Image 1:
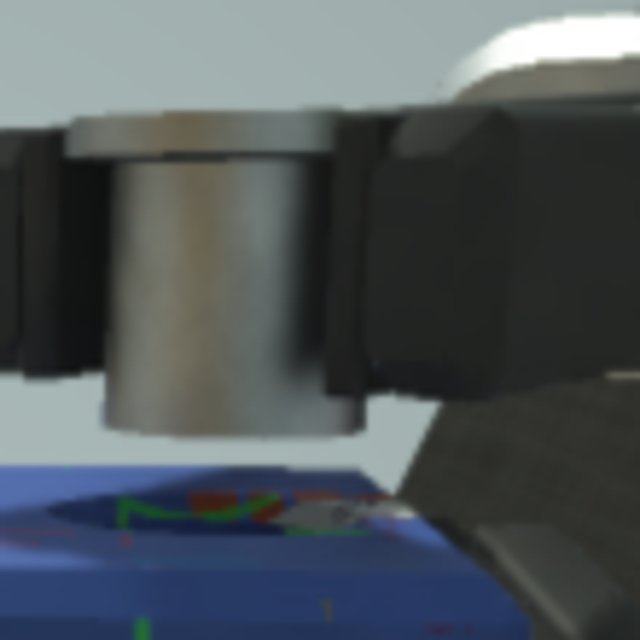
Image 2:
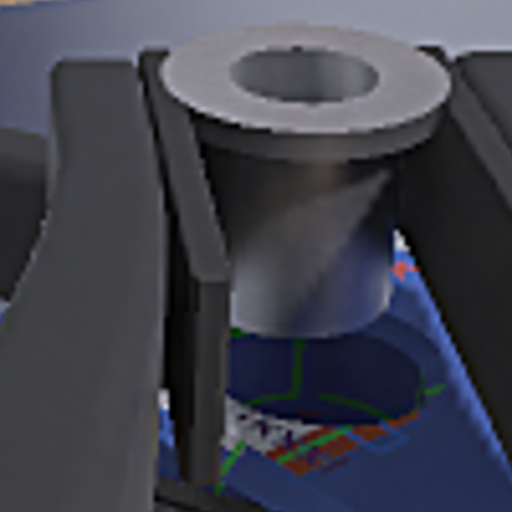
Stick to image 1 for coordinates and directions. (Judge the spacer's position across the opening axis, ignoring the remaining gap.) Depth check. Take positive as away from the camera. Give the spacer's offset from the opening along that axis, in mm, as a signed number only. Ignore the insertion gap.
-3
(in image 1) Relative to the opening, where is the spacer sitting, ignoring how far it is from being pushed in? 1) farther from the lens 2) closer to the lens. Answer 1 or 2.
2
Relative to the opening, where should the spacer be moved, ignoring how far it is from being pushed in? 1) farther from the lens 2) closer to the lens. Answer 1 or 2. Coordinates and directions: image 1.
1
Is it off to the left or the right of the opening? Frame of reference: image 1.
right
